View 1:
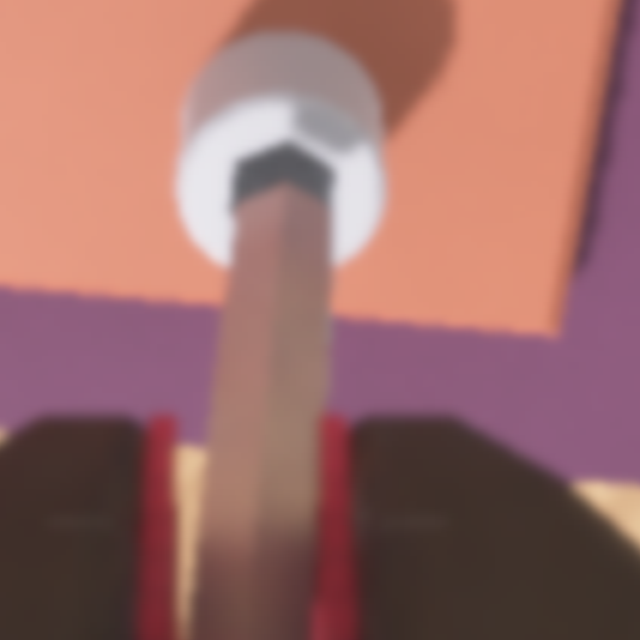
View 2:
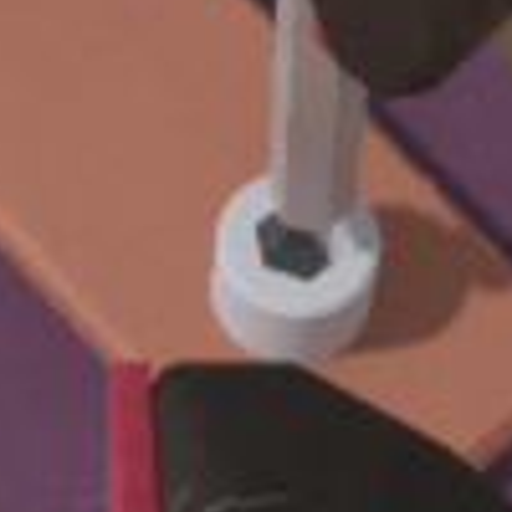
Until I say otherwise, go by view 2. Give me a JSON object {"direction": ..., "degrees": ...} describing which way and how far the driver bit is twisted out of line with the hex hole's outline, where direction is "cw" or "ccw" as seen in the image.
{"direction": "ccw", "degrees": 6}
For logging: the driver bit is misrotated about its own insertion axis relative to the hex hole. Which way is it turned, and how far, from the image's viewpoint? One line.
counterclockwise 6 degrees
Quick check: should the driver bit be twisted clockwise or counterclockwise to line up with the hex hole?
clockwise
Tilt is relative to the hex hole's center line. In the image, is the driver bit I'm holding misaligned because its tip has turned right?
Yes
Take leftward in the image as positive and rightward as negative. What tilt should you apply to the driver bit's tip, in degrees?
2°
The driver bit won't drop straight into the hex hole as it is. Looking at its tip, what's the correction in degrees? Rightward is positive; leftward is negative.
-2°
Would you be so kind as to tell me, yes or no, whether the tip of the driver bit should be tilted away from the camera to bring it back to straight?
Yes
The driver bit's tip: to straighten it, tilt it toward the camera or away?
Away, by 2°.
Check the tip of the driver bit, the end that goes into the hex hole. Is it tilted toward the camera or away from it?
Toward the camera
